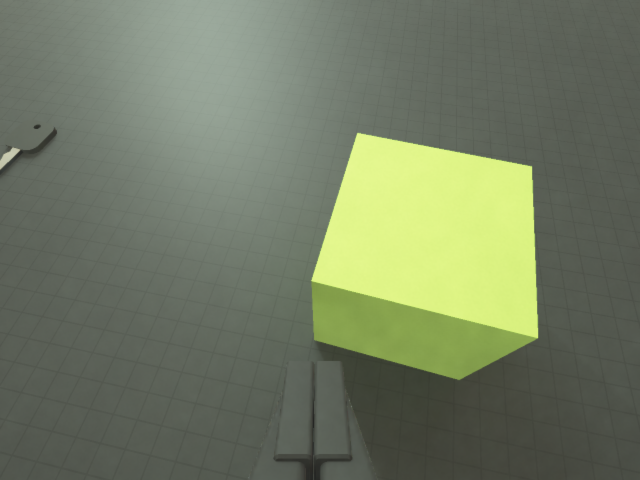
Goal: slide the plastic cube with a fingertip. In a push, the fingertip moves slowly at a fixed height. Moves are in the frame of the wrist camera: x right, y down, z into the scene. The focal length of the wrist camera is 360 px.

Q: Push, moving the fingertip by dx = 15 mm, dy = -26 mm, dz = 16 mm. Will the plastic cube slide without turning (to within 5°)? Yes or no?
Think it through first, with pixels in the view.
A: The push goes from (314, 375) to (361, 274).
In the view, it goes mostly up.
The center of mass is at (410, 262). Projected to the push's height, it's at (423, 237).
The push's line passes left of the center of mass.
Pushing up, left of the center of mass, turns it clockwise.
Answer: No
